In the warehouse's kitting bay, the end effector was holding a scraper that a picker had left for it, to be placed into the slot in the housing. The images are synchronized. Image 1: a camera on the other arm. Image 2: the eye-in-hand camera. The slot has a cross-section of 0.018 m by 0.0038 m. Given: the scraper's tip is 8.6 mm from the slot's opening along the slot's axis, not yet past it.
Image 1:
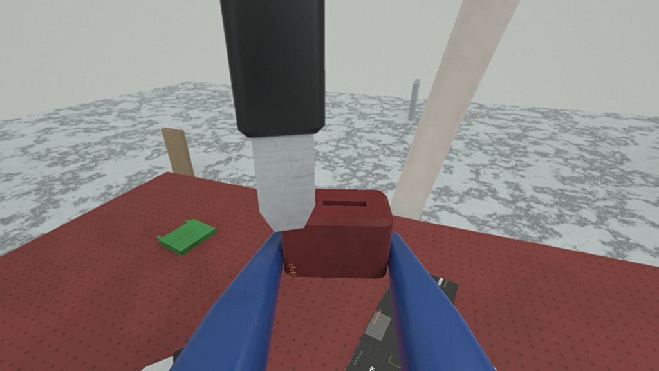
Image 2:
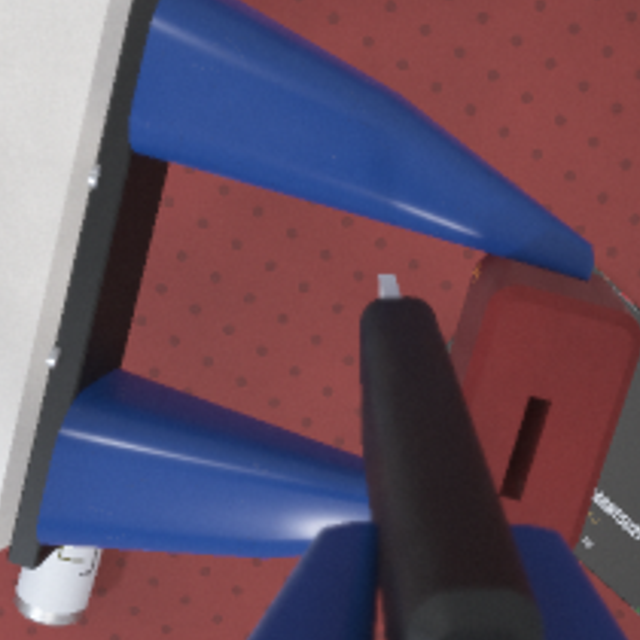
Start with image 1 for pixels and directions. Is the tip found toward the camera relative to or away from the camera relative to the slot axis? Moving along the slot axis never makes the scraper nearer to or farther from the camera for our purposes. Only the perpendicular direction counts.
Toward

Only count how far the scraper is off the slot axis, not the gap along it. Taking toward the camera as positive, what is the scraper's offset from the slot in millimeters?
27.7 mm

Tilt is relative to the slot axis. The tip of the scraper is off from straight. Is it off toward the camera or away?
toward

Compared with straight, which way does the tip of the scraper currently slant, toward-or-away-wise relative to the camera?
Toward the camera

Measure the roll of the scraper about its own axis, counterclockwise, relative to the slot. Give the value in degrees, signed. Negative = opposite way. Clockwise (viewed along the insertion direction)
+16

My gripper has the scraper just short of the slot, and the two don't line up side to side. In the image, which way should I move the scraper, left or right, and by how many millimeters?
Right, 19.9 mm

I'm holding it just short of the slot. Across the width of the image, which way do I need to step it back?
To the right.

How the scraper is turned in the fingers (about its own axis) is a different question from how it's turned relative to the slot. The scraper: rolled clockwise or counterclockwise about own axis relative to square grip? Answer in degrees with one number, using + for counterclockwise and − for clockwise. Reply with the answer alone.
0
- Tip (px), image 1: [289, 228]
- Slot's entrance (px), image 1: [344, 203]
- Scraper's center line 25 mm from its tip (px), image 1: [283, 153]
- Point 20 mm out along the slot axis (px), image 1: [346, 158]
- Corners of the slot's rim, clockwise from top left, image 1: [323, 200], [366, 201], [367, 206], [322, 205]
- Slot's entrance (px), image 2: [524, 449]
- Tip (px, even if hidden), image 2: [383, 313]
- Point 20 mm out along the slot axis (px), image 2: [539, 495]
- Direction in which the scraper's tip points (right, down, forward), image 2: [-0.05, -0.25, 0.97]
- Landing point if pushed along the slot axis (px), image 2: [383, 300]
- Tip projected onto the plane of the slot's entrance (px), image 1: [290, 250]
